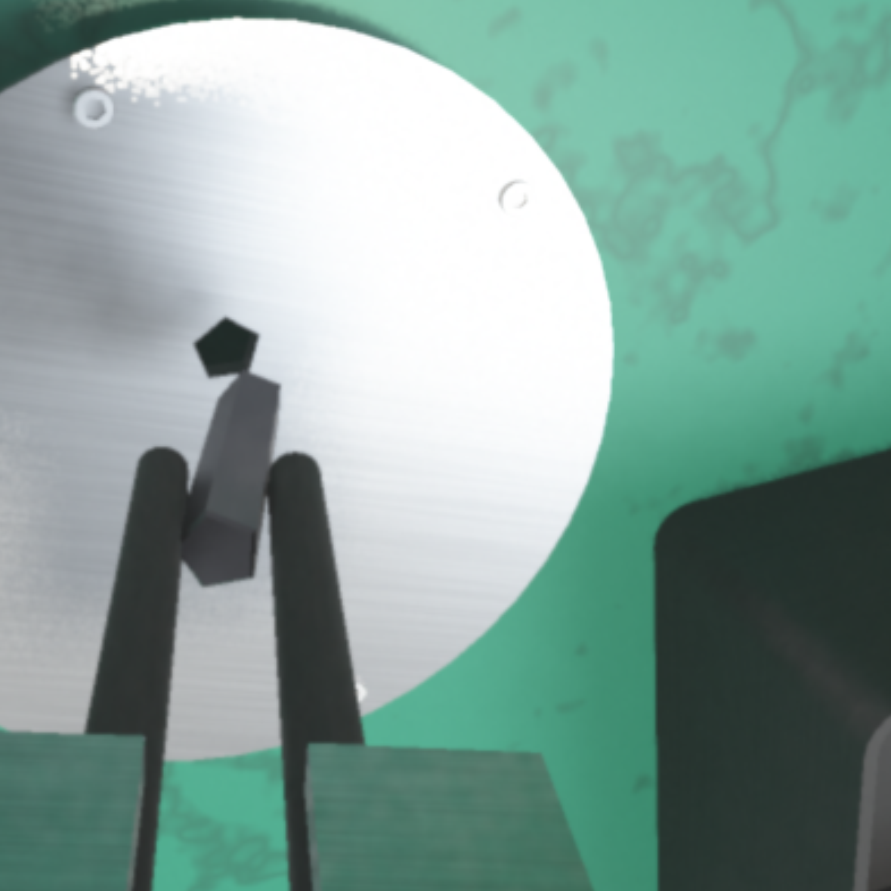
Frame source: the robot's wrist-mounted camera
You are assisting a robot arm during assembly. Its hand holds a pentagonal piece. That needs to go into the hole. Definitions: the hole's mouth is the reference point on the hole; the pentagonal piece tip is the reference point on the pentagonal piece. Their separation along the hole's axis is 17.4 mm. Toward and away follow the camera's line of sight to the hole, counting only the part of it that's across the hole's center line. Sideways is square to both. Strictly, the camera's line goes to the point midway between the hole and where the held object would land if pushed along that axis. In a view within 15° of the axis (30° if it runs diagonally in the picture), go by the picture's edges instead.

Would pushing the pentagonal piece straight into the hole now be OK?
No. Swing the pentagonal piece's back end 15 deg right and 12 deg farther from the camera, pivoting on its leading end. Roll it 12 deg clockwise, as seen from its back end. Then guide it straight in.

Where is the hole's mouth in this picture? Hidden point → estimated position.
[227, 349]

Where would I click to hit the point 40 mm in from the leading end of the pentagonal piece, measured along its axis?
[218, 550]

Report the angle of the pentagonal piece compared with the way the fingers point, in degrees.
6 deg

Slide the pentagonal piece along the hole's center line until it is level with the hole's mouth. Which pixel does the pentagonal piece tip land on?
[227, 348]

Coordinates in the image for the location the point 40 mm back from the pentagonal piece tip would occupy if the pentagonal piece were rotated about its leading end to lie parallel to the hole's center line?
[337, 573]

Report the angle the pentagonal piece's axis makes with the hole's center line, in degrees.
19 deg
